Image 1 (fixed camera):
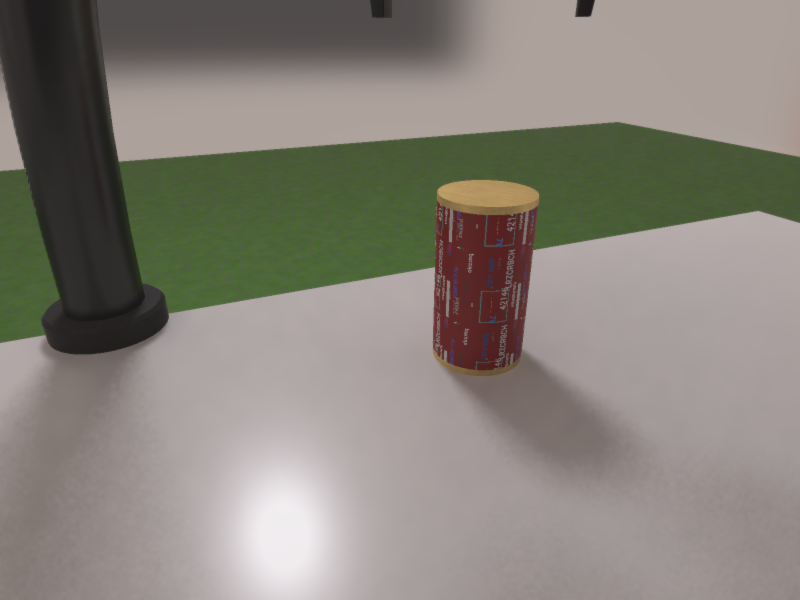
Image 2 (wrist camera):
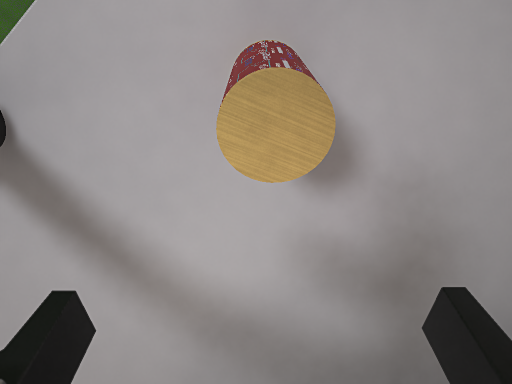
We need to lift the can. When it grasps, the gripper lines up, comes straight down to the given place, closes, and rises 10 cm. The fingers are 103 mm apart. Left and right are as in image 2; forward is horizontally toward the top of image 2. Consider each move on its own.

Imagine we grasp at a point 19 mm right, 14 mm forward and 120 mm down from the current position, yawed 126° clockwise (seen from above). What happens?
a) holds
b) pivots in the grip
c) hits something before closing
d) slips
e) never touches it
a

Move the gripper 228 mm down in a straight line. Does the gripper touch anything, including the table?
Yes.

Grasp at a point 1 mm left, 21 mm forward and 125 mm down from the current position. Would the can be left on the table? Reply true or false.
false

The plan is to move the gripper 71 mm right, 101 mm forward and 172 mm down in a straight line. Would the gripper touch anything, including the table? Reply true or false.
false

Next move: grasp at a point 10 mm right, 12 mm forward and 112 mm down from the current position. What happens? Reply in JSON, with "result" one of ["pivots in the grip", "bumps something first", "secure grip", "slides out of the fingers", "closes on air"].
{"result": "secure grip"}

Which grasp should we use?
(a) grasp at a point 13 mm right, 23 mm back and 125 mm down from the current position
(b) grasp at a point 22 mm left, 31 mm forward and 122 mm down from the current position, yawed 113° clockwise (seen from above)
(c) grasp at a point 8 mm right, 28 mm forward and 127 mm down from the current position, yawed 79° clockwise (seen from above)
(c)
